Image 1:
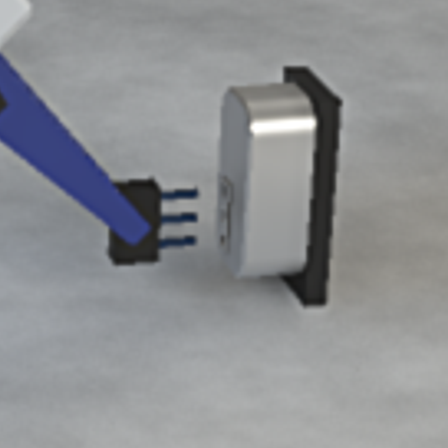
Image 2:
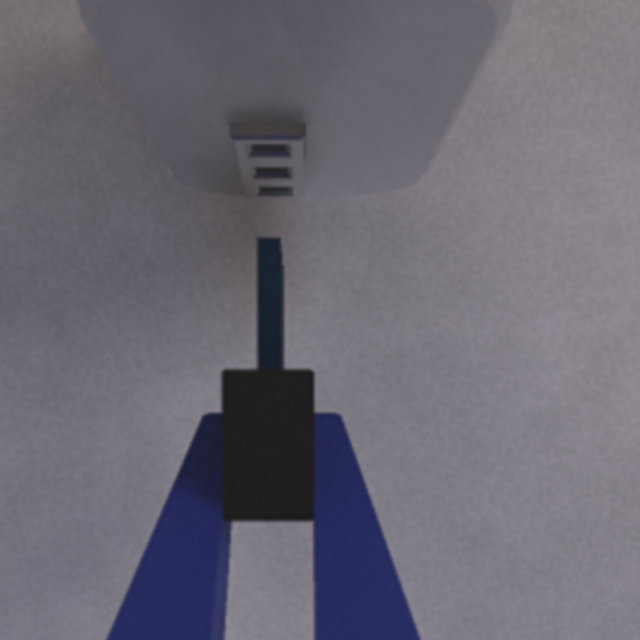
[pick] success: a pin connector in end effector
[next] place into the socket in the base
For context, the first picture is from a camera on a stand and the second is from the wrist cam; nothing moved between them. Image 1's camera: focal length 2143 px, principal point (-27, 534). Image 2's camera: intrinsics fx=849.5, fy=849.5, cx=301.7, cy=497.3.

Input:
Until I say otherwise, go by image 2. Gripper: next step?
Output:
It's lined up and straight, so guide it straight in.
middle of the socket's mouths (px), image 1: (222, 215)
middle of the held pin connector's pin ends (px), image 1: (196, 216)
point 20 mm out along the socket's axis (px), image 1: (162, 220)
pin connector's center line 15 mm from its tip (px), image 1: (151, 220)
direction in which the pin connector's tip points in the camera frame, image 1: [0.98, -0.11, 0.16]
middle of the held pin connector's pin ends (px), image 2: (271, 254)
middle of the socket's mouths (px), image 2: (271, 172)
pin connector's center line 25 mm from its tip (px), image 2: (272, 481)
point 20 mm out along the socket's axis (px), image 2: (272, 358)
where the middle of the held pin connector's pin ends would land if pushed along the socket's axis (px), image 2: (271, 172)
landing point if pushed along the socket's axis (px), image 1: (222, 214)
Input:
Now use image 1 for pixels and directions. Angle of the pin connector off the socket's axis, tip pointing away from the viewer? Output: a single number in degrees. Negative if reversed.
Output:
0.0
